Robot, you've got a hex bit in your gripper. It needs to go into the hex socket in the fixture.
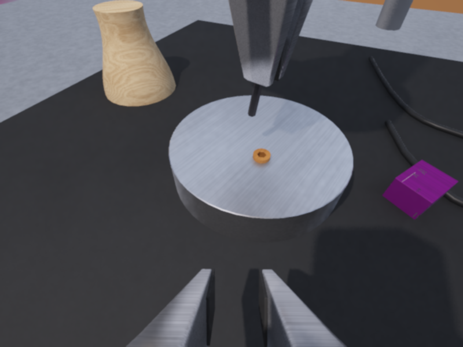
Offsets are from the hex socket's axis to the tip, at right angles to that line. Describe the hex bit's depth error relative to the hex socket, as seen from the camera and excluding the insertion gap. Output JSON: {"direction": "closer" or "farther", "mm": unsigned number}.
{"direction": "farther", "mm": 8.1}
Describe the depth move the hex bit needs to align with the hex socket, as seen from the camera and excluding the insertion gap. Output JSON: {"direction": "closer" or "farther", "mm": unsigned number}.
{"direction": "closer", "mm": 8.1}
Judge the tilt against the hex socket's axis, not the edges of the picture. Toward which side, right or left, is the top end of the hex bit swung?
right
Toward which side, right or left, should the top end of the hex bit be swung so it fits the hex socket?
left
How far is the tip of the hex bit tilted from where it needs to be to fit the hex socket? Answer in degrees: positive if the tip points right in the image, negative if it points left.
-7°
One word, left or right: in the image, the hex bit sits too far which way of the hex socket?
left
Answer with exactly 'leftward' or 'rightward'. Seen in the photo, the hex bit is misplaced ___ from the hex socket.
leftward
